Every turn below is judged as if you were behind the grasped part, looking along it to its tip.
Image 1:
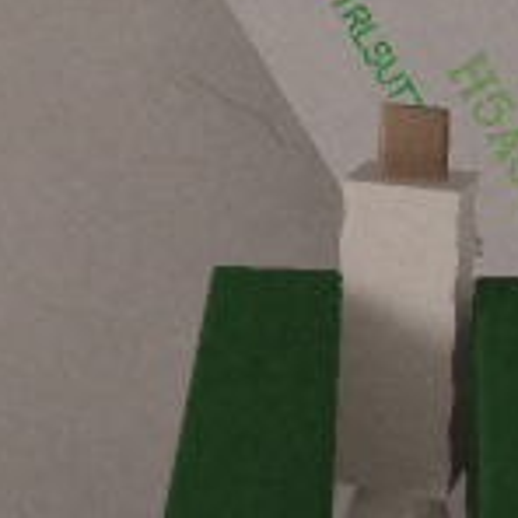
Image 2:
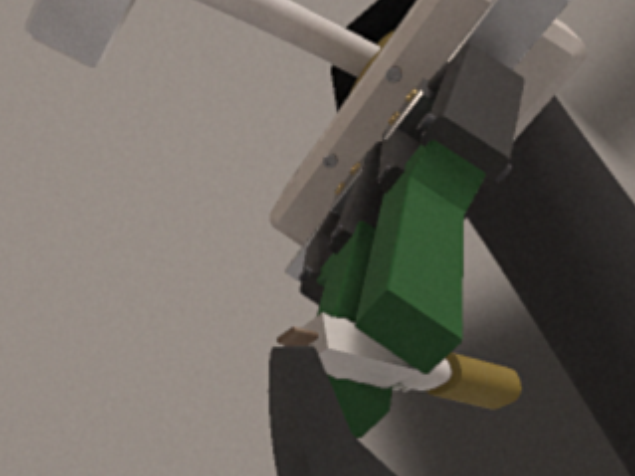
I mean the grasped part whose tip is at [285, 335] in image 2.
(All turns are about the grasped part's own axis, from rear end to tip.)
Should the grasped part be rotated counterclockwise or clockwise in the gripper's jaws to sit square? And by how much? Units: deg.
16° clockwise
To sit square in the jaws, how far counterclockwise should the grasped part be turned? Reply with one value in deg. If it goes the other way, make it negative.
-16
